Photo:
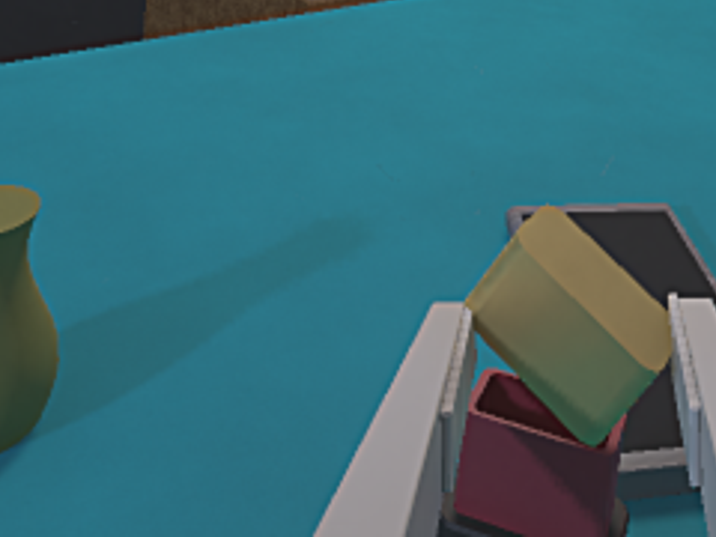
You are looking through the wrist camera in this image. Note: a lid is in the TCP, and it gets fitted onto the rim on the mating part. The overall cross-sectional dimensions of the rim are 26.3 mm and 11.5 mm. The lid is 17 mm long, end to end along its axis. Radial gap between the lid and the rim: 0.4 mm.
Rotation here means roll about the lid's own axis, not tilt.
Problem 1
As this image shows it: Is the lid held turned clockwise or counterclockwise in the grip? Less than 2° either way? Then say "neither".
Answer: clockwise
